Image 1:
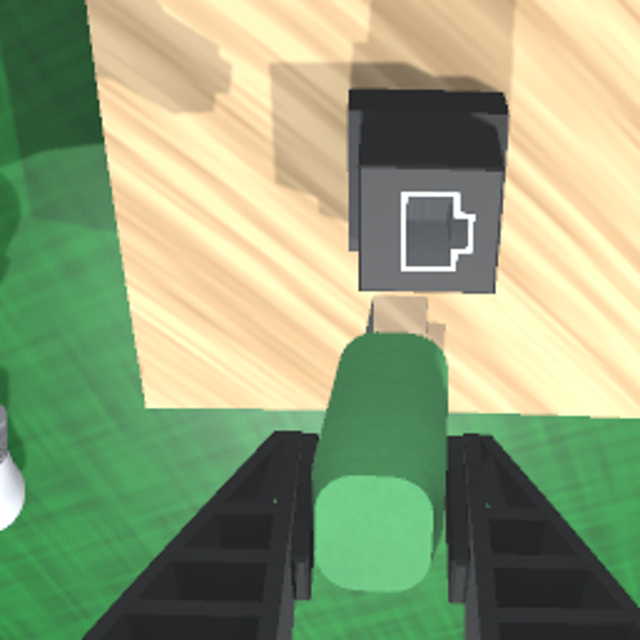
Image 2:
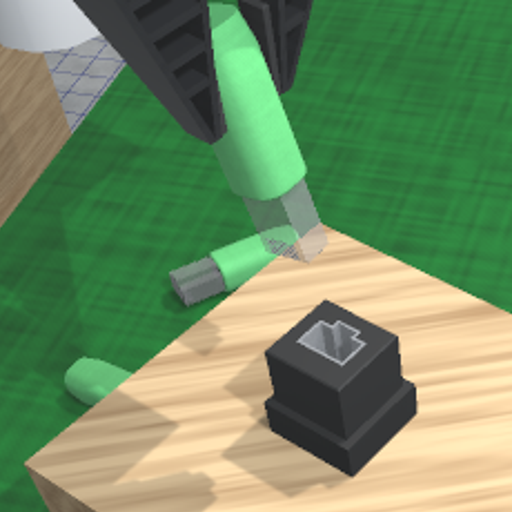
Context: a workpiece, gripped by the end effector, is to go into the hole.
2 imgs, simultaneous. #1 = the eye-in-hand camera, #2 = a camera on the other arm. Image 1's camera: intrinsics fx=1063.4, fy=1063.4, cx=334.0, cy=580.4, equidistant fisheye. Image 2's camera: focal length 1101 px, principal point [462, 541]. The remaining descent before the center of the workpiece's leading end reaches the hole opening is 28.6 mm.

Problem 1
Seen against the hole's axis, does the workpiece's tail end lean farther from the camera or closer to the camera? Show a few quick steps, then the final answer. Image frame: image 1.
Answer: If it were straight, the workpiece would be seen about 34° from end-on
It's seen about 21° from end-on
Its tail end leans 34 - 21 = 13° closer to the camera, so its tip points farther from the camera
So: closer

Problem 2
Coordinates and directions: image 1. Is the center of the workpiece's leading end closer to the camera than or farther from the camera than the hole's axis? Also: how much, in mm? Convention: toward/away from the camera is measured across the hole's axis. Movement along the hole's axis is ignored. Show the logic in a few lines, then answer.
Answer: Image 1: tip at [399, 339], hole at [429, 232]
Image 2: tip at [297, 248], hole at [331, 342]
Let g be the gap along the axis, d the offset away from image 1's camera, and s the offset to the right in image 1
s ≈ -4.4 mm
In image 1 it looks 13.0 mm out along the axis: 0.48 g + 0.88 d + 0.03 s = 13.0
In image 2 it looks 18.8 mm out along the axis: 0.73 g - 0.47 d + 0.5 s = 18.8
Solving: g = 28.4 mm, d = -0.6 mm
So: closer, 0.6 mm

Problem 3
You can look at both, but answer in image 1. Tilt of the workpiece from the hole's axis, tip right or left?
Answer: right

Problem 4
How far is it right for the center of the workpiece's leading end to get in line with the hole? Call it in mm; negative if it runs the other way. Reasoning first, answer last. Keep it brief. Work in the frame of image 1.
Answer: Tip at [399, 339], hole at [429, 232]
Gap along the axis ≈ 28.6 mm
Pushed straight in, it lands at [398, 230]
Its miss has a component of 30.6 px left
Scale that way ≈ 6.92 px/mm
Offset = 30.6 / 6.92 = 4.4 mm
So: 4.4

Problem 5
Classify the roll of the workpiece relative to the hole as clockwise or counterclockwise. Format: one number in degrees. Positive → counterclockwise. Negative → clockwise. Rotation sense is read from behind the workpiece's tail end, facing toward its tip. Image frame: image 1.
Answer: 0

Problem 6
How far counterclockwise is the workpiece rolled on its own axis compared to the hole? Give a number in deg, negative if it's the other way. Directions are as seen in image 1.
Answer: 0
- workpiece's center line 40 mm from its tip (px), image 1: [378, 501]
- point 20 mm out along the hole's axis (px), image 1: [433, 305]
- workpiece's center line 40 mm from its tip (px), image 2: [216, 52]
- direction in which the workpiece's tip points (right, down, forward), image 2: [0.24, 0.64, 0.73]
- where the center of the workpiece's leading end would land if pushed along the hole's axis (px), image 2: [317, 353]
